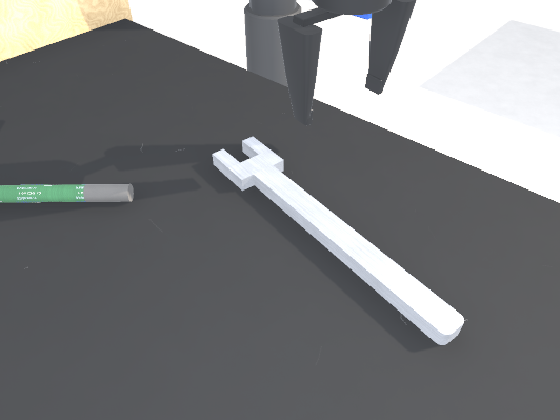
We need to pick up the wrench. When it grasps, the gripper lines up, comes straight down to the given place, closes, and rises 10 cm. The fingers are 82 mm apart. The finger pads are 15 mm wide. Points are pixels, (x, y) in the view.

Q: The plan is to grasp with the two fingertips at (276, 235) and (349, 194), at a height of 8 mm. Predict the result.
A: It's held firmly, and lifts cleanly.
